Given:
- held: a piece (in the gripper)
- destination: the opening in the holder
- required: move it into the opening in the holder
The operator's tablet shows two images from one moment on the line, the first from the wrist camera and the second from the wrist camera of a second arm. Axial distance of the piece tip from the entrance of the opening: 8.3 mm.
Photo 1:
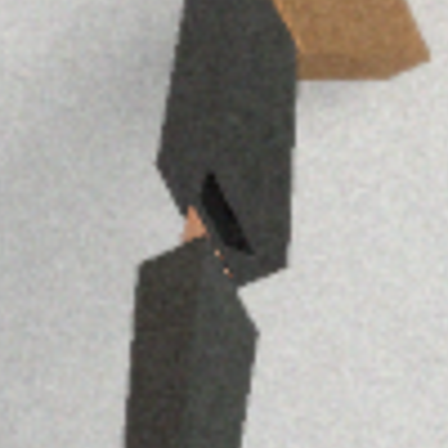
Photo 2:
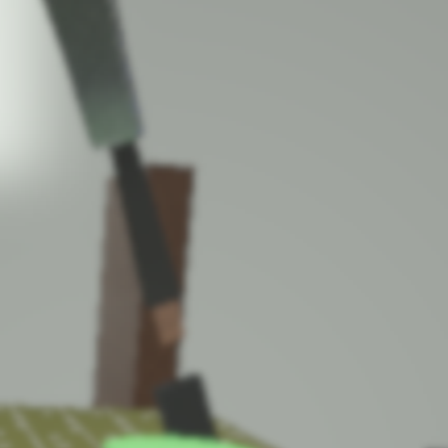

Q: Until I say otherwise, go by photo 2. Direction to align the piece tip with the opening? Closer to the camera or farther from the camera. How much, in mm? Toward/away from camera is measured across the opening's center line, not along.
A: 1 mm closer
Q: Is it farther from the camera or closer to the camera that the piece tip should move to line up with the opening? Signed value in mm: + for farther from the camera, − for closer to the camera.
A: -1
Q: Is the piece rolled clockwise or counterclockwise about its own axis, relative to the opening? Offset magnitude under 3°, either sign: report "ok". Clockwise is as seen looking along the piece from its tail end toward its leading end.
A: ok
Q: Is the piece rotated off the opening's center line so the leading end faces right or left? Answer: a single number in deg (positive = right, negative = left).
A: 0
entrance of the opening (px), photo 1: (222, 216)
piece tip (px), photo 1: (204, 245)
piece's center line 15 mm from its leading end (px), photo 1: (192, 347)
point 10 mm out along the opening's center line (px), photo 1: (215, 278)
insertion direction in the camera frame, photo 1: [0.11, -0.22, 0.97]
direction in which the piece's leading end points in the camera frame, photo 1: [0.11, -0.22, 0.97]
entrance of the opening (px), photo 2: (176, 381)
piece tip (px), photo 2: (173, 340)
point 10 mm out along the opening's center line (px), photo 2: (164, 335)
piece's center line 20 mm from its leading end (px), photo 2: (148, 244)
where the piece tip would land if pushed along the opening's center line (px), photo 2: (183, 378)
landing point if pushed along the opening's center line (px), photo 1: (210, 196)
